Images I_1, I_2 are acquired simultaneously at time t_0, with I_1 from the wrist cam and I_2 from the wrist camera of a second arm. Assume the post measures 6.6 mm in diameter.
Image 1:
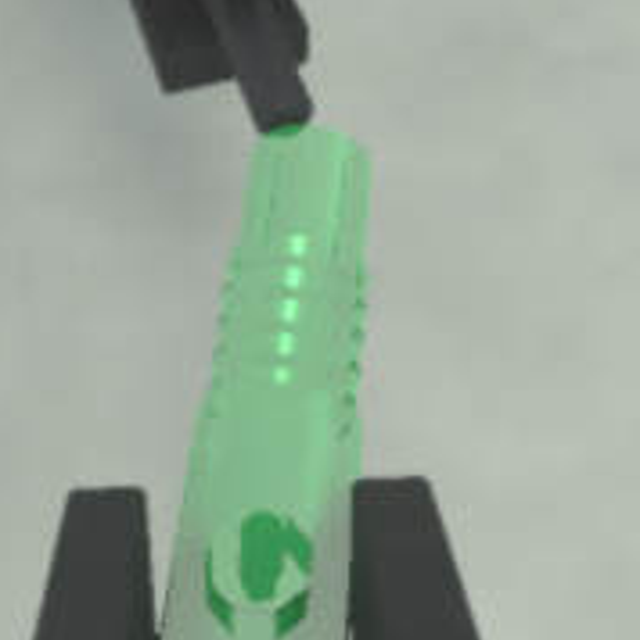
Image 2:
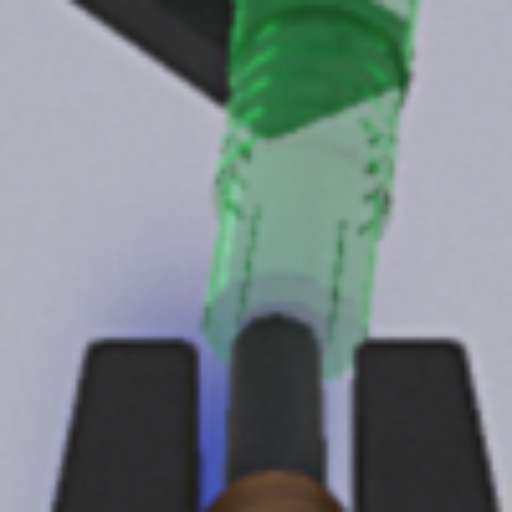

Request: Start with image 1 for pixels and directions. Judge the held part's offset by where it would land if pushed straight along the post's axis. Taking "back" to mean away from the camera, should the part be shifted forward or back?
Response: forward
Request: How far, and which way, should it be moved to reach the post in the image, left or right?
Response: 1 mm left
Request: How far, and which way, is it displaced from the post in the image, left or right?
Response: 1 mm right
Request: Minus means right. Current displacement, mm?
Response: -1 mm
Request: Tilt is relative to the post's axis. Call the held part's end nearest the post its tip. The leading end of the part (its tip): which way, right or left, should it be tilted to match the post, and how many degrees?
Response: Left, 24°
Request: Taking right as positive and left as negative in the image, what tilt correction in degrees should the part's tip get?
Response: -24°
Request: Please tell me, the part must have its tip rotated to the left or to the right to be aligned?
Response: To the left.
